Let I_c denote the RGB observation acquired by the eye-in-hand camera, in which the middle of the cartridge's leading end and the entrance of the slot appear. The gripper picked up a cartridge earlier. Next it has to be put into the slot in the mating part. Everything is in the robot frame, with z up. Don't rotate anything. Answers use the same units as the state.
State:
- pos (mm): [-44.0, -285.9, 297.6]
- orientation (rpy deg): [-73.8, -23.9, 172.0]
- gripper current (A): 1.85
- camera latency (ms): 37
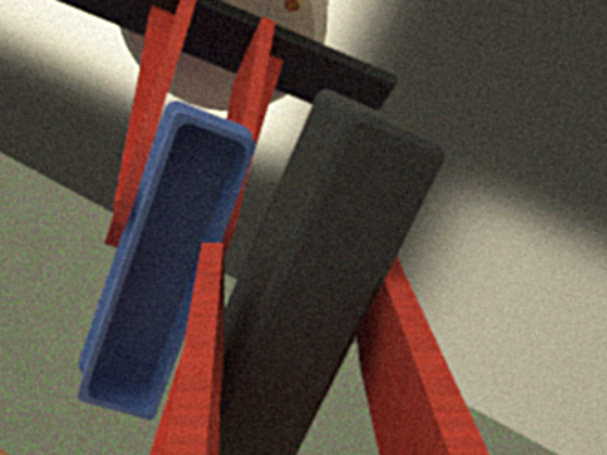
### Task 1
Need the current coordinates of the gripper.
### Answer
[-44.0, -285.9, 297.6]
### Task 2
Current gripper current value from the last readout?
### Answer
1.85 A
